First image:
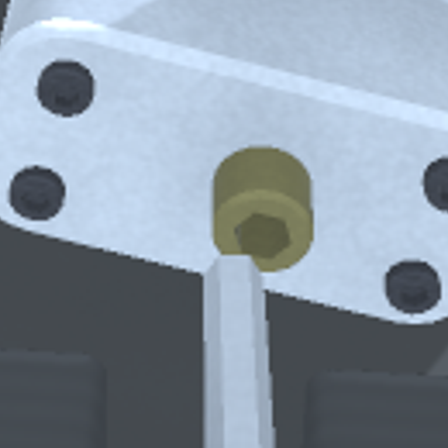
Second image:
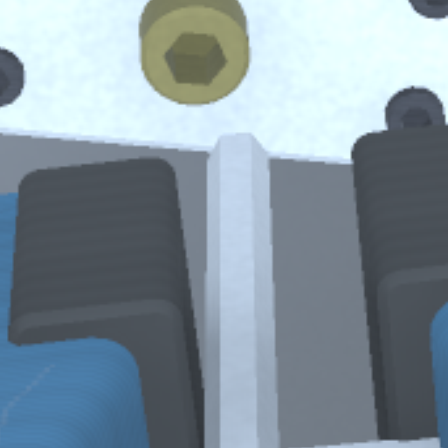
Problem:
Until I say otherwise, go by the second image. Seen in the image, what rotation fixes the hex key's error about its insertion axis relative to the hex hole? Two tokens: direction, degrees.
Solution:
clockwise 13
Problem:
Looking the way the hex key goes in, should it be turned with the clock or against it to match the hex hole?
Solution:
With it
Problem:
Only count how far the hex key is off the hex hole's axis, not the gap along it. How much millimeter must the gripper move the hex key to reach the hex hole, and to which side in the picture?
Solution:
2.2 mm to the left
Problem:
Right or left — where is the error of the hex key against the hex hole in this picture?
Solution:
Right
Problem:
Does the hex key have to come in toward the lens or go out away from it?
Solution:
in
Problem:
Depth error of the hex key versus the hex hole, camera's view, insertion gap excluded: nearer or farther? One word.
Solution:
farther
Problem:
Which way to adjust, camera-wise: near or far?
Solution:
Near.
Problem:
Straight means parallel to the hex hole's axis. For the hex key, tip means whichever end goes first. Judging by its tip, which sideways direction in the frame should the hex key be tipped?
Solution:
Left
